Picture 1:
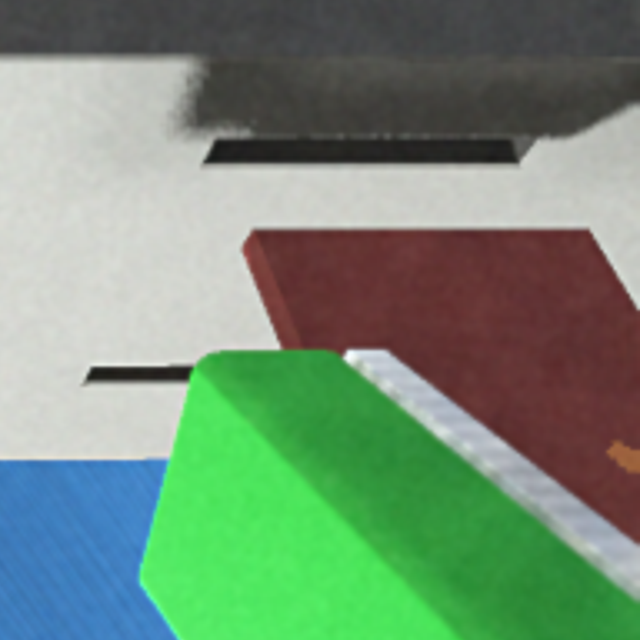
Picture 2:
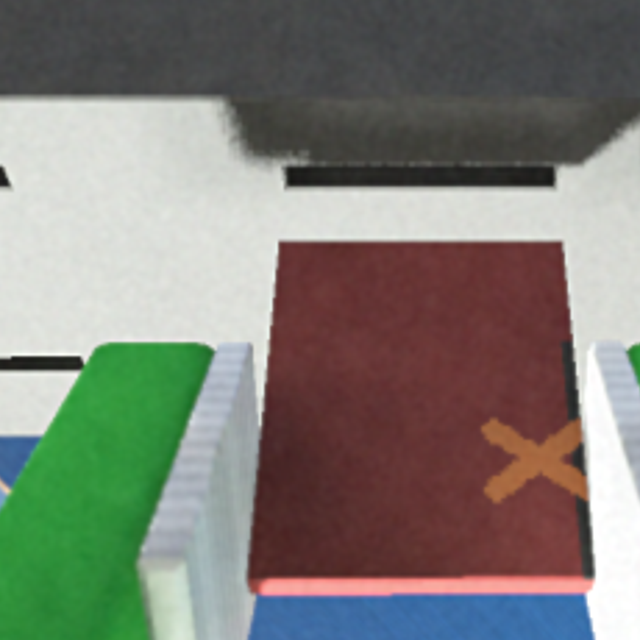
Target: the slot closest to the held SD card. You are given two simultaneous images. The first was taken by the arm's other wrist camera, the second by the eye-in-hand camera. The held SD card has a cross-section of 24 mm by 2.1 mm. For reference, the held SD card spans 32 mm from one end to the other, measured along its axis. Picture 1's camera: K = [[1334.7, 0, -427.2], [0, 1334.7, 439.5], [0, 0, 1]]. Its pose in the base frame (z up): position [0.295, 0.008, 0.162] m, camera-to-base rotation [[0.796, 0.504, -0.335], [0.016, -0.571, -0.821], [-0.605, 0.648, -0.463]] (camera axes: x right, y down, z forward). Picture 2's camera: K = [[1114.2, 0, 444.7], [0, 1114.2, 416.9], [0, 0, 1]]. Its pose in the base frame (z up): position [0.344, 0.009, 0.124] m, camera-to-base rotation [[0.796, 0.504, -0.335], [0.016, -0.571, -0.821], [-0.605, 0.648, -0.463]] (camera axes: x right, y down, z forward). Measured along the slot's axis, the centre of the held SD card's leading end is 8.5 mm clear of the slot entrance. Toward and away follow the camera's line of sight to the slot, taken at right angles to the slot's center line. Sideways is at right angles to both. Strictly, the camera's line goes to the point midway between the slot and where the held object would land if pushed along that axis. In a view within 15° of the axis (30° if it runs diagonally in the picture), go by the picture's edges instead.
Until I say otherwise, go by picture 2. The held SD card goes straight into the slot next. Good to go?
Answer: Yes. It's lined up and straight, so slide it straight in.
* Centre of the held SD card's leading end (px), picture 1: (412,236)
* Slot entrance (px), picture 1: (370,153)
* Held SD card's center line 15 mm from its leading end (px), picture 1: (498,406)
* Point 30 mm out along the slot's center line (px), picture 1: (543,491)
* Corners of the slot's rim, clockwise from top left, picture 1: (216,141), (540,141), (520,165), (203,165)
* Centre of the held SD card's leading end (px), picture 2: (421,247)
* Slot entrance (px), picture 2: (421,178)
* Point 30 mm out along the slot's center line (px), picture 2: (423,460)
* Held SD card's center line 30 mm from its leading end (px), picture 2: (422,561)
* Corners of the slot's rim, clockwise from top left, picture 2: (284,168), (558,168), (555,188), (287,188)
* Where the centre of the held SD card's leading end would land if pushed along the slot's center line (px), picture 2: (420,178)
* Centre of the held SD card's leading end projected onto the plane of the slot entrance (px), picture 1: (370,153)
